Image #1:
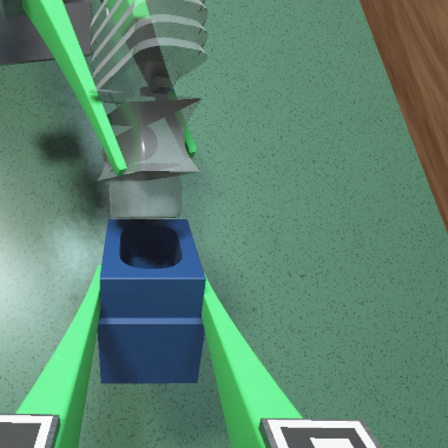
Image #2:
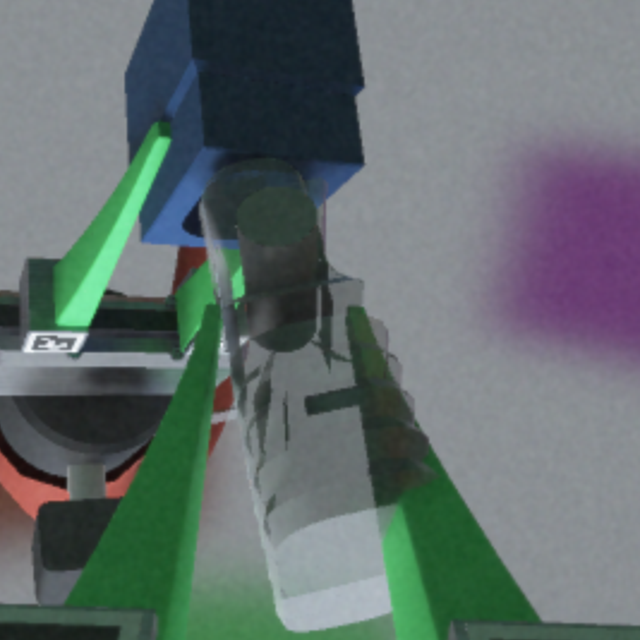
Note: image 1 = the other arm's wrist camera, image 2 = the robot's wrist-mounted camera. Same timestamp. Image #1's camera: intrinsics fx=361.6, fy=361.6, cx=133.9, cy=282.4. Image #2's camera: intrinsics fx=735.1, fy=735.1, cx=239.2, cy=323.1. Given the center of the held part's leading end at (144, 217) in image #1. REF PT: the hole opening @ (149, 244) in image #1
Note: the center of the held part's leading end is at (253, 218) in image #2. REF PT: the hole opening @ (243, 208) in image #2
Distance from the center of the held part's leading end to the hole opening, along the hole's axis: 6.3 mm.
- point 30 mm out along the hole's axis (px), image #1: (152, 157)
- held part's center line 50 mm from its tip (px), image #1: (141, 66)
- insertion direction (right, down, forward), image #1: [0.00, 0.84, 0.55]
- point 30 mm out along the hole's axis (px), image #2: (255, 348)
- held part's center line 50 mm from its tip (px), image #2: (317, 448)
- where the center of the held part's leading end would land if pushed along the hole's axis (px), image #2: (250, 188)
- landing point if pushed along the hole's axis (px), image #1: (143, 233)

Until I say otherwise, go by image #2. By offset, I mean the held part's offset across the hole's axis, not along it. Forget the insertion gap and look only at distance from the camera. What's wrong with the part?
Too close to the camera.

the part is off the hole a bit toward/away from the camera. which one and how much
toward, 9.1 mm

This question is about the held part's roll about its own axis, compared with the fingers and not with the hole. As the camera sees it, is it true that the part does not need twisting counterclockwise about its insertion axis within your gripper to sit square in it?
Yes

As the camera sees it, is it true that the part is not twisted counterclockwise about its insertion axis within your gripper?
No

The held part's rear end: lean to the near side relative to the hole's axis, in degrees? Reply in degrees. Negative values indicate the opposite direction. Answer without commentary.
20.1

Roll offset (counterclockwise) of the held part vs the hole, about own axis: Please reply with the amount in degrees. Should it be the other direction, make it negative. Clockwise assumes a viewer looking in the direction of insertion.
23.4

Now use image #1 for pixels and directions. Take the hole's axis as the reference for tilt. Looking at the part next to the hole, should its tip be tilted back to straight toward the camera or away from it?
Its tip should be tilted back away from the camera.

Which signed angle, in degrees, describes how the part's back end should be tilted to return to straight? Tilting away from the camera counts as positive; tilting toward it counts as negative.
-21.1°

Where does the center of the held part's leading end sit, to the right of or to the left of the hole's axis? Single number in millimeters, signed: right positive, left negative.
-2.4

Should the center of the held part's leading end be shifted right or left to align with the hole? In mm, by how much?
right, 2.4 mm

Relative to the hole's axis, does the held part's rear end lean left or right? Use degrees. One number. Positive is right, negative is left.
-2.4

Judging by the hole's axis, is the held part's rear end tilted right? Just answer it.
no
